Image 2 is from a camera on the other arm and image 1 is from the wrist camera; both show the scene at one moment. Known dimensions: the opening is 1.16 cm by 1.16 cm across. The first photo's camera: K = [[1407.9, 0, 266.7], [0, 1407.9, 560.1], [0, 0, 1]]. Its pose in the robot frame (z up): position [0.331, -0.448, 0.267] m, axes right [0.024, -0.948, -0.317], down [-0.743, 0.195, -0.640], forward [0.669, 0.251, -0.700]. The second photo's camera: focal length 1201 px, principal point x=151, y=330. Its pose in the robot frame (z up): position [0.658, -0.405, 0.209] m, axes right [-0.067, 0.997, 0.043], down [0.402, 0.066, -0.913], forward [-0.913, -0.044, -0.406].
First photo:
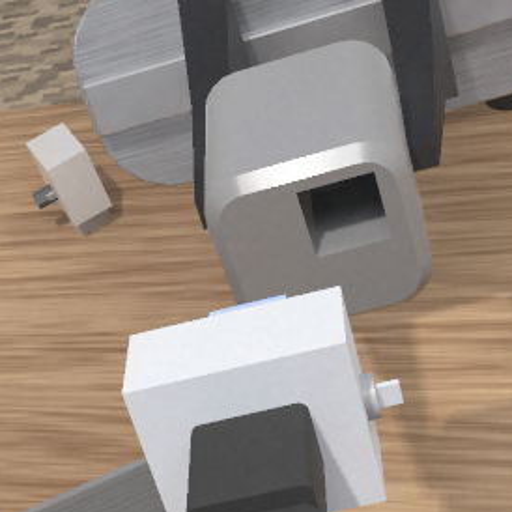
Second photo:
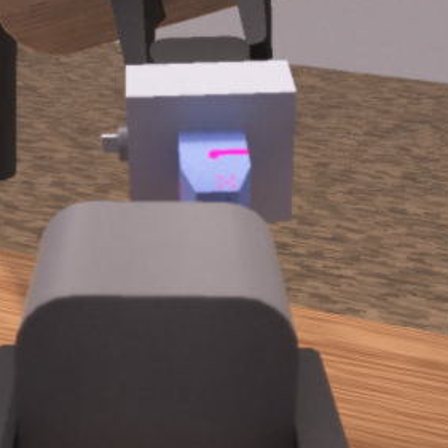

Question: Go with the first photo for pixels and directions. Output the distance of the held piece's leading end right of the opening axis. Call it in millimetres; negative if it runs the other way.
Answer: -14
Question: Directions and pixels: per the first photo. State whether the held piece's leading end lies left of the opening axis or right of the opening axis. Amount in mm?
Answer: 14 mm left
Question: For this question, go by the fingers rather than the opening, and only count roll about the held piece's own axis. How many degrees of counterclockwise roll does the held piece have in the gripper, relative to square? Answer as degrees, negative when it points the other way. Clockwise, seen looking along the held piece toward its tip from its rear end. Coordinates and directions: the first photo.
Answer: 14.6
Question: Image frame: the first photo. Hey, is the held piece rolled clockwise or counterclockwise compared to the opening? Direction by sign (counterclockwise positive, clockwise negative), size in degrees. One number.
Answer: -2.0
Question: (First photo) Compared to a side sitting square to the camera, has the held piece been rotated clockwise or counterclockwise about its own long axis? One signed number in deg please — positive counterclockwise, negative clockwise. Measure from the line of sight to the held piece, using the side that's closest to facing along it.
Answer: 14.6
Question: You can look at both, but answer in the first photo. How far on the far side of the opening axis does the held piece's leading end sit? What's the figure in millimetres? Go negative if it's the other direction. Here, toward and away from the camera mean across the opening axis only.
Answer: 2
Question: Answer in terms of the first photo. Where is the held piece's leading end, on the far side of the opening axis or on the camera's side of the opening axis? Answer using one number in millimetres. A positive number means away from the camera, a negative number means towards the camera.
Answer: 2
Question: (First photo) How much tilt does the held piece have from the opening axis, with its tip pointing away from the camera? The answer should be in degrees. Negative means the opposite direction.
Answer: 8.2
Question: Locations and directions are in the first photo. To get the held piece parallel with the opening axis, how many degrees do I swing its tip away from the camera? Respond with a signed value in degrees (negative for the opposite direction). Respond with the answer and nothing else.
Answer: -8.2
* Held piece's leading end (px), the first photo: x=257, y=322
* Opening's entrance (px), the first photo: x=344, y=215
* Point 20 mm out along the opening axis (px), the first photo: x=354, y=296
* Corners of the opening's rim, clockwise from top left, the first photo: x=296, y=192, x=374, y=171, x=392, y=237, x=316, y=257
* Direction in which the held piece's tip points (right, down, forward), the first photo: [-0.01, -0.62, 0.79]
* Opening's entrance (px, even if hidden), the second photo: x=121, y=266
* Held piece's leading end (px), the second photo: x=217, y=210
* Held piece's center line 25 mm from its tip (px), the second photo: x=208, y=142
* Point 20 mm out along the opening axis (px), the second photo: x=125, y=216
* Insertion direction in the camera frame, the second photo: [-0.01, 0.42, -0.91]
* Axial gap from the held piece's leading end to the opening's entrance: 21 mm
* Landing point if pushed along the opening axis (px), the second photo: x=223, y=262
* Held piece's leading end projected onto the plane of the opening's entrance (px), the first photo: x=254, y=236
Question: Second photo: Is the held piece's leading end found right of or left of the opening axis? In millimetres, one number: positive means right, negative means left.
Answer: 14
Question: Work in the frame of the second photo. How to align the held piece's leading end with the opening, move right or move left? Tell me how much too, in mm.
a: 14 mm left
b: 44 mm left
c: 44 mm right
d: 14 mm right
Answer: a
